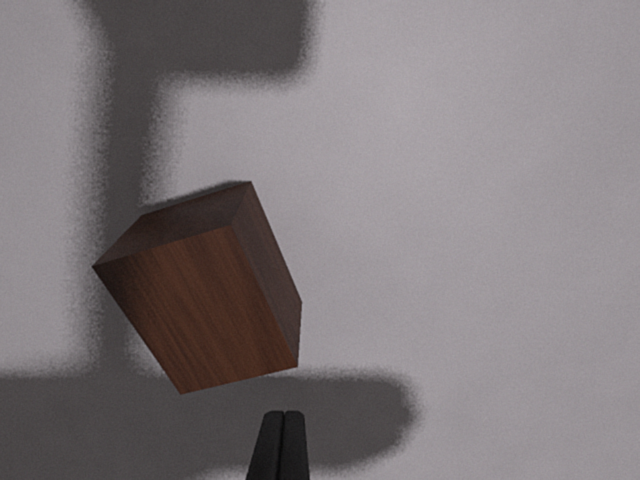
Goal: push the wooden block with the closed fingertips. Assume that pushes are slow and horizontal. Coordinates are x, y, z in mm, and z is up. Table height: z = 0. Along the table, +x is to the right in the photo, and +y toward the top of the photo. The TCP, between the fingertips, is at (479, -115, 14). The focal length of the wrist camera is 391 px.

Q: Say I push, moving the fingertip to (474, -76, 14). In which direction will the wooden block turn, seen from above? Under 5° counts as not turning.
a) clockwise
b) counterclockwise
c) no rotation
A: b
